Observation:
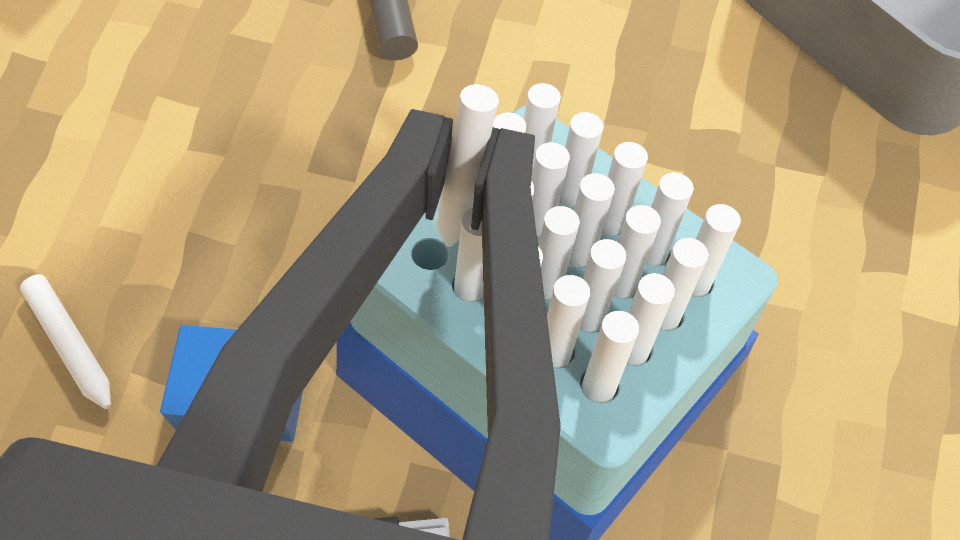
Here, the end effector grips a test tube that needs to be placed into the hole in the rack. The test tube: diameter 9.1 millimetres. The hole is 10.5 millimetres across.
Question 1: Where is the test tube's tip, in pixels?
(448, 243)
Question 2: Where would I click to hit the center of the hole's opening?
(430, 253)
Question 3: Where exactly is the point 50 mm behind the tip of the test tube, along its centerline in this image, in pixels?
(476, 112)
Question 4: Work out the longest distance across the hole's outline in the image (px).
37 px
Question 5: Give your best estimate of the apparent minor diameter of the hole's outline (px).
30 px
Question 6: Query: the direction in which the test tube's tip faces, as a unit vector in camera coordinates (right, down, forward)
[-0.15, 0.61, 0.78]
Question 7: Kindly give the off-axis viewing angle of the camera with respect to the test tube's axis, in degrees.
40 degrees
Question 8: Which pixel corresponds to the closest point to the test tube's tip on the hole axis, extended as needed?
(431, 233)
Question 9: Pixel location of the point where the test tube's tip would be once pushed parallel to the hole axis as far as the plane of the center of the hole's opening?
(446, 264)
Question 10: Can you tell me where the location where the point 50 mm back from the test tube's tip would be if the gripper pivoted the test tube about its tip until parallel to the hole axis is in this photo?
(461, 123)
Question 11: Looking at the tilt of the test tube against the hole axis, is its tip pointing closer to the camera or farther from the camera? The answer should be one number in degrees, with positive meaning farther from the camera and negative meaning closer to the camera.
-5
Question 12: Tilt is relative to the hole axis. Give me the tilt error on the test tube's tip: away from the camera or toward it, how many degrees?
Toward the camera, 5°
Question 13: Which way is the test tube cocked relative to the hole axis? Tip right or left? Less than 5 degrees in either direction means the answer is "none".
none
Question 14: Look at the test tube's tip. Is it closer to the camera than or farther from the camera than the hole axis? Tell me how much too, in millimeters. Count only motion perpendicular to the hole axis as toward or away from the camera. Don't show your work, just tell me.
Closer, 3.0 mm
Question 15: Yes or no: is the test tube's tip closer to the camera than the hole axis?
Yes
